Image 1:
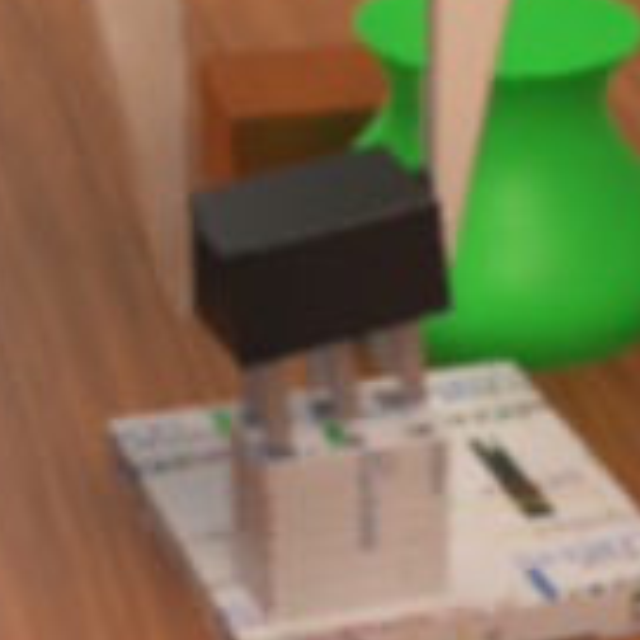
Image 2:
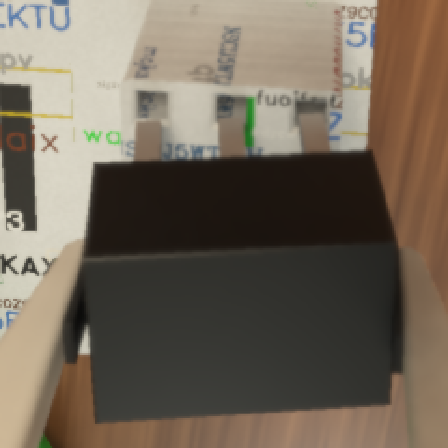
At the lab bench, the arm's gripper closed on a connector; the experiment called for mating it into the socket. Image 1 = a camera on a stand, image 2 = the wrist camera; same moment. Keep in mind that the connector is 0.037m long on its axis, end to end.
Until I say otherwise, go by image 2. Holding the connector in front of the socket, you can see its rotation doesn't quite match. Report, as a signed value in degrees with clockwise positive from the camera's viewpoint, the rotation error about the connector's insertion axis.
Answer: -2 degrees
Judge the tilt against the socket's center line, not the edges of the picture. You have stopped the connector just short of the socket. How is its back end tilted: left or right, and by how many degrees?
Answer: Right, 7°
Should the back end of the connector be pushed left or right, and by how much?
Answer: Left, 7°
